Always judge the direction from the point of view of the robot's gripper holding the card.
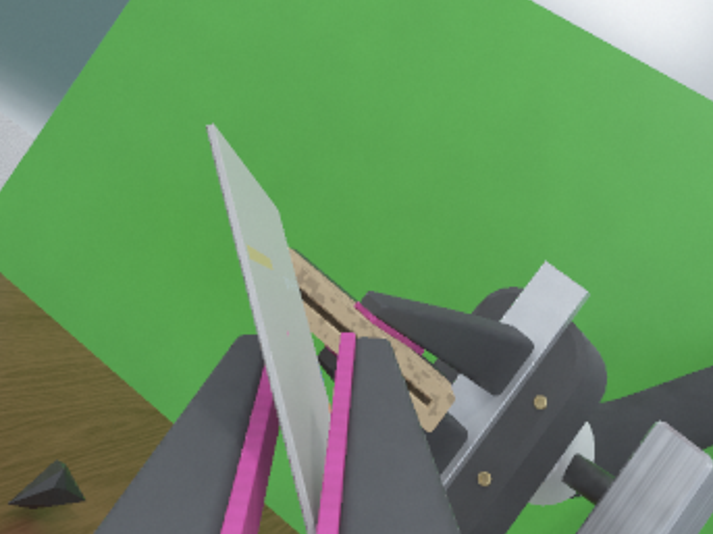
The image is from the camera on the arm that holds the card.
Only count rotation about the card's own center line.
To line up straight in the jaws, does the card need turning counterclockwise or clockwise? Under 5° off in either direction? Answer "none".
Clockwise
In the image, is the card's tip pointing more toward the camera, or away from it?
Away
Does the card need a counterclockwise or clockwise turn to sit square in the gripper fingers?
Clockwise
